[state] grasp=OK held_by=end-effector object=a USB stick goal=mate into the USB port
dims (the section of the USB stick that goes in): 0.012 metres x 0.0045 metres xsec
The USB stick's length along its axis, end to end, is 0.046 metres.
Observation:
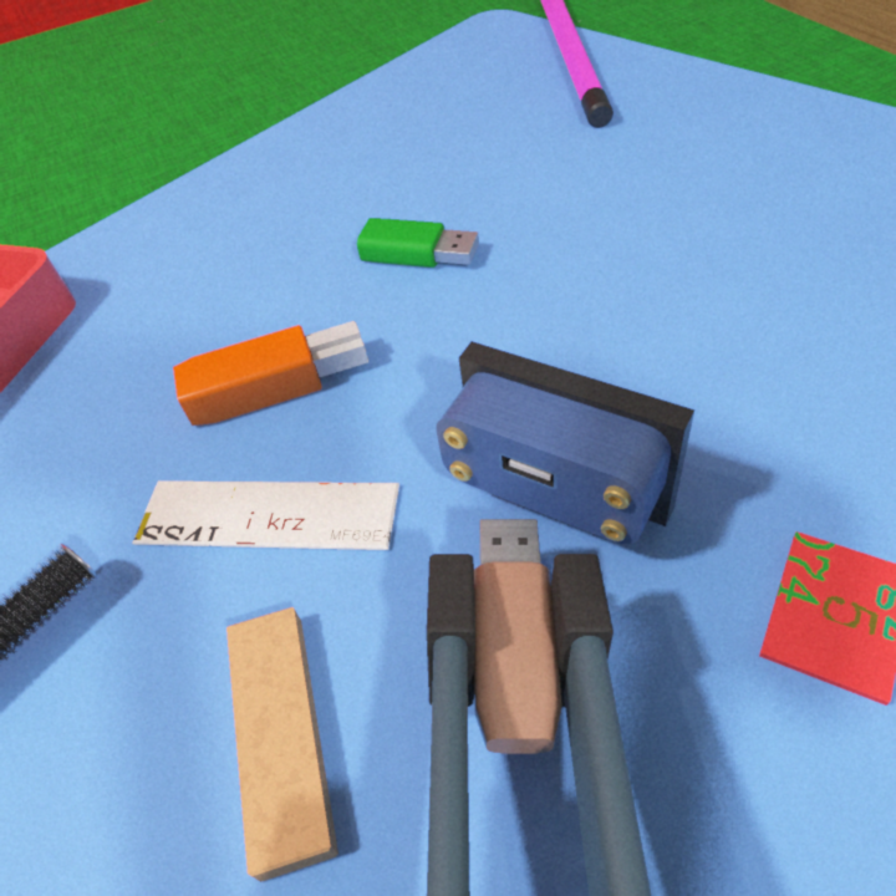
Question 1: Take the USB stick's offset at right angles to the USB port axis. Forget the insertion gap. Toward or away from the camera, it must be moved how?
Toward the camera

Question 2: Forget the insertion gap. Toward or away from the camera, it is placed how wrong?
Too far away from the camera

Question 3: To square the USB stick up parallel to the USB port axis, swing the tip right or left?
Right

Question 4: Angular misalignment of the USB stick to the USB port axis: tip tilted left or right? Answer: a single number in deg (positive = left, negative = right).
+27

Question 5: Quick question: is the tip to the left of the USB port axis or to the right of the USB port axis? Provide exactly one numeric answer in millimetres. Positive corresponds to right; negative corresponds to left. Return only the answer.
+2.3
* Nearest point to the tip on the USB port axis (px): [503, 509]
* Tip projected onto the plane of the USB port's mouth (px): [531, 486]
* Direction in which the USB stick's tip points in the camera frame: [0.00, -0.76, 0.65]

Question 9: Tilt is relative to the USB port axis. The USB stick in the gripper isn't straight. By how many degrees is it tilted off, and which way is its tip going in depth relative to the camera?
12°, tip away from the camera

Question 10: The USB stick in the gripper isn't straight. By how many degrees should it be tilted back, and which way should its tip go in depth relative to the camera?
12°, tip toward the camera
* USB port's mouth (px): [527, 471]
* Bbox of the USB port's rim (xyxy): [501, 454, 553, 487]
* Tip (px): [508, 524]

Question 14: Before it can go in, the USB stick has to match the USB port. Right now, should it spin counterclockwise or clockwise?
counterclockwise

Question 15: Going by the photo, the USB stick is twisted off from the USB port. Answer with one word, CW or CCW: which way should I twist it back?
CCW
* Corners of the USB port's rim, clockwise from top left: [501, 454], [553, 474], [553, 487], [502, 468]
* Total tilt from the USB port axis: 30 degrees
